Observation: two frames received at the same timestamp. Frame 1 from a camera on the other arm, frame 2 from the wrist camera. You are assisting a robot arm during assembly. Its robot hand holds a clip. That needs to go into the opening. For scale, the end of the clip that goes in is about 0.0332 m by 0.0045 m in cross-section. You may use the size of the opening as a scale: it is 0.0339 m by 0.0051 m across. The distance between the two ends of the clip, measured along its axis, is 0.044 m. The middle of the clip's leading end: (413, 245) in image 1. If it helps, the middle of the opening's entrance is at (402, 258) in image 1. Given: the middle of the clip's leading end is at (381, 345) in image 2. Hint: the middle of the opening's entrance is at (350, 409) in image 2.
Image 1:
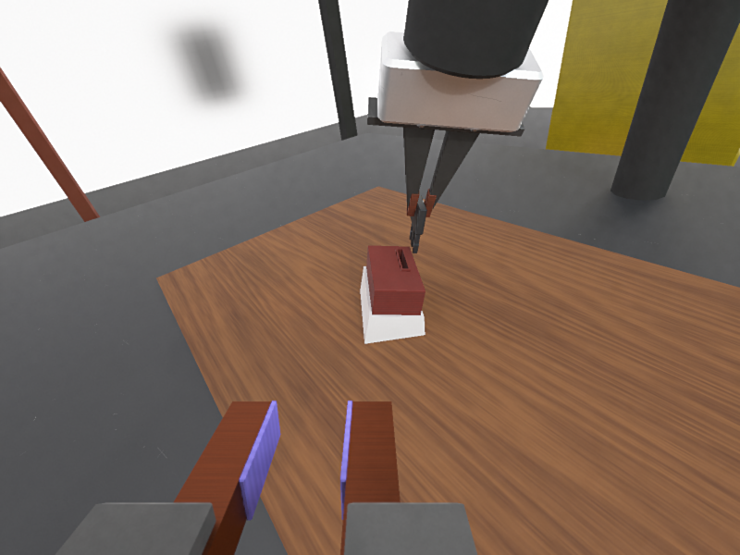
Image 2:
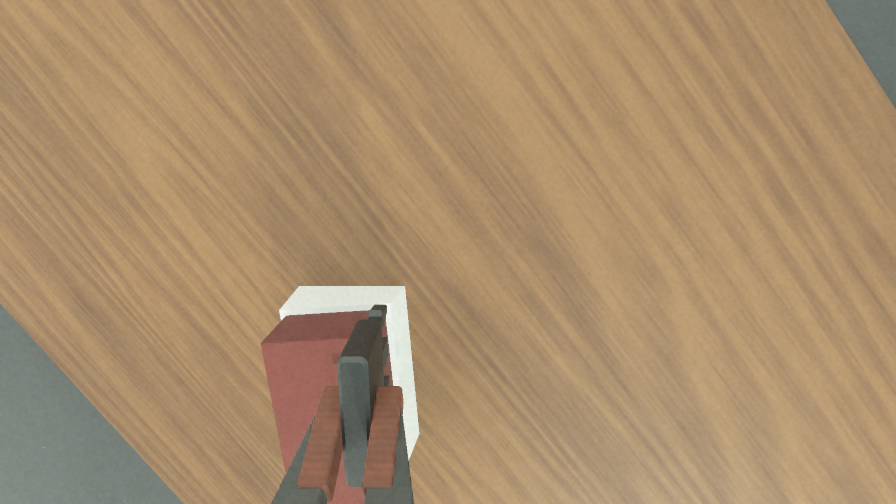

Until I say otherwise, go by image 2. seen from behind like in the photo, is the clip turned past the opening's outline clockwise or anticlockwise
clockwise
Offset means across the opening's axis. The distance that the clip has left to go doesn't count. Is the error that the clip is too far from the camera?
No
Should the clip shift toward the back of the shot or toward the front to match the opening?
Toward the back
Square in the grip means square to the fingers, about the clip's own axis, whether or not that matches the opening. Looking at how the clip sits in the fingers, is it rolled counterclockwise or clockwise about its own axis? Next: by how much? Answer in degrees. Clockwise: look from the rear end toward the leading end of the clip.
0°
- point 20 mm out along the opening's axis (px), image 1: (405, 238)
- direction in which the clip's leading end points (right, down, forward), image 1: [-0.07, 0.82, 0.57]
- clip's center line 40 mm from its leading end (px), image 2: (358, 417)
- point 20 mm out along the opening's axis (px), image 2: (336, 447)
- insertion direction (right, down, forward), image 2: [0.00, -0.25, 0.97]
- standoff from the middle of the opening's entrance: 0 mm
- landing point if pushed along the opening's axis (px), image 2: (381, 344)
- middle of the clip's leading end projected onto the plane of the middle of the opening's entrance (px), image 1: (413, 245)
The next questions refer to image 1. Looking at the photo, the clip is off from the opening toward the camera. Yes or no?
No
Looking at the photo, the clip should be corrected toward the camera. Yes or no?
Yes
